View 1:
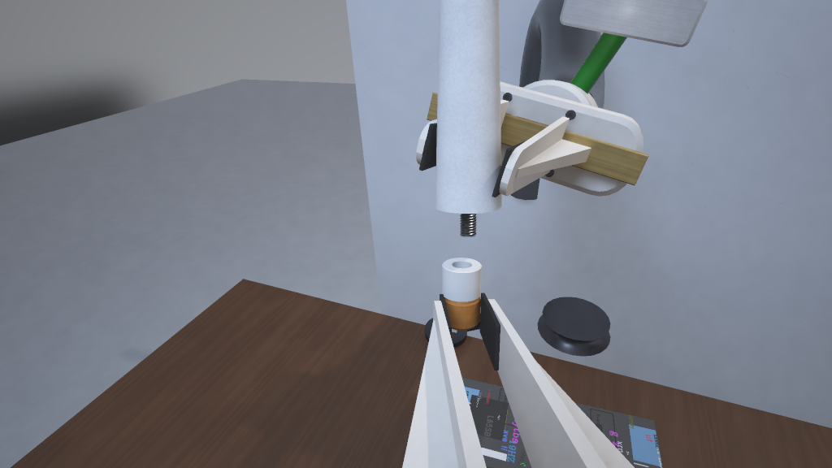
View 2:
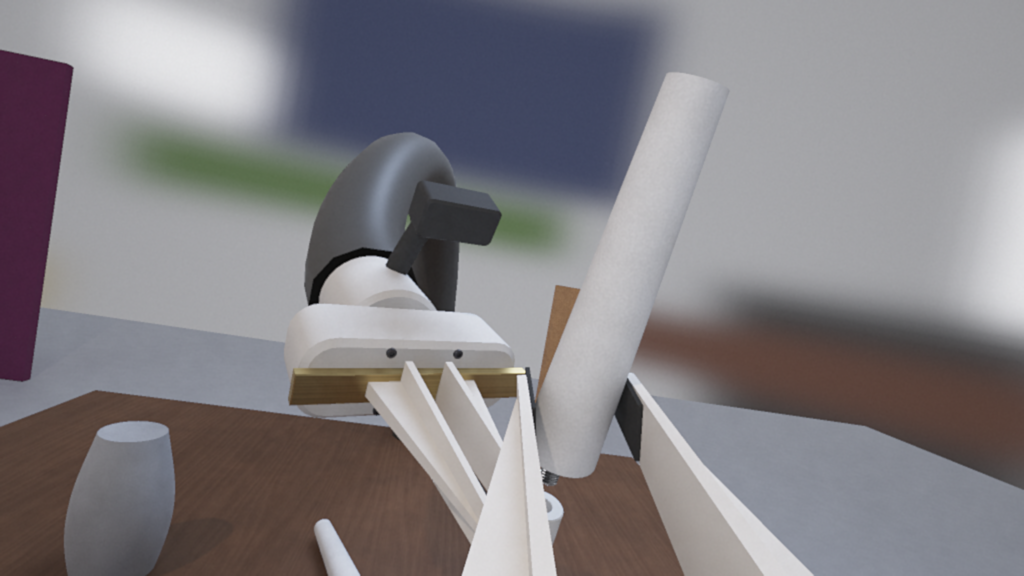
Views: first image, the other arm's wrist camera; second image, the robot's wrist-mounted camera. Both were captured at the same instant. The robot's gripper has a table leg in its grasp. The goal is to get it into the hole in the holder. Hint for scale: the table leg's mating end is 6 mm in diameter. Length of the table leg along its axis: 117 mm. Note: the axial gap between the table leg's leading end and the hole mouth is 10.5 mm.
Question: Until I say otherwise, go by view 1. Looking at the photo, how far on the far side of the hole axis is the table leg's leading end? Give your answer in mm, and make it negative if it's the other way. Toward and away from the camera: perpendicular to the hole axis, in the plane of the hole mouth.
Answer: 1.8
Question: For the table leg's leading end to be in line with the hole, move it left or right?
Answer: Left
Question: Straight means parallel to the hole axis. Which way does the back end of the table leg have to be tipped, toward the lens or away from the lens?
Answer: Toward the lens
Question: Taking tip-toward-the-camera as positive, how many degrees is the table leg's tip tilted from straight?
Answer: 3 degrees
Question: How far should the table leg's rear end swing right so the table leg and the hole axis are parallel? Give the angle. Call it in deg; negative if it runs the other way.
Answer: 1
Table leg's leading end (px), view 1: [468, 235]
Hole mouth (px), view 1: [461, 264]
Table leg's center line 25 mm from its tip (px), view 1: [468, 164]
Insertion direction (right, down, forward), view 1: [0.02, 0.95, 0.30]
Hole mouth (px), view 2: [541, 504]
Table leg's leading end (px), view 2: [547, 479]
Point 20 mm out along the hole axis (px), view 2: [559, 449]
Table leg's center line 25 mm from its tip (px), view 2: [574, 409]
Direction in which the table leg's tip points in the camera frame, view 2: [-0.29, 0.92, 0.28]
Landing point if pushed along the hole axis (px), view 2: [538, 508]
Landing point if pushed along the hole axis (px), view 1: [467, 262]
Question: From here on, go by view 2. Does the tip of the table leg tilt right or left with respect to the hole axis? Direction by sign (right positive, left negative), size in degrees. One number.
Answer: -2
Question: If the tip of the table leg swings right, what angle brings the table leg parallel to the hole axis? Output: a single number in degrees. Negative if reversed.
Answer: 2
